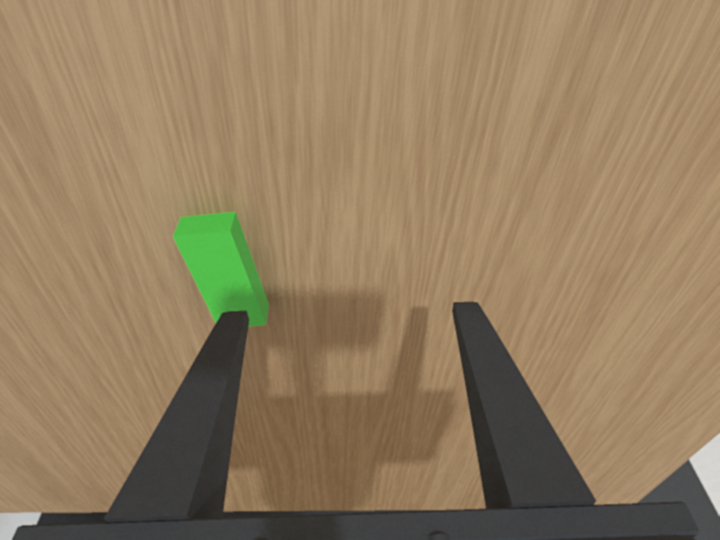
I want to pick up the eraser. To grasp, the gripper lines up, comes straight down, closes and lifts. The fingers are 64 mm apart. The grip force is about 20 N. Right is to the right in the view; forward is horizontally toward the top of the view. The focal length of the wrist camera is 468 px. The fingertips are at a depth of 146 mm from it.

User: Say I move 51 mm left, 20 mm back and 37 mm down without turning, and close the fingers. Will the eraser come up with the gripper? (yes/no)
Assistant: yes

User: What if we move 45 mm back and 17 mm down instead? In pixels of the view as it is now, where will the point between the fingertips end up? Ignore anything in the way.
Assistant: (351, 353)

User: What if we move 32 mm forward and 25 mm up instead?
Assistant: (348, 299)

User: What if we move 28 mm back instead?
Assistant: (351, 363)

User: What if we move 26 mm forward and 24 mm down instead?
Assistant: (348, 196)

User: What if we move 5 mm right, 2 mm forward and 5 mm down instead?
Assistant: (367, 294)
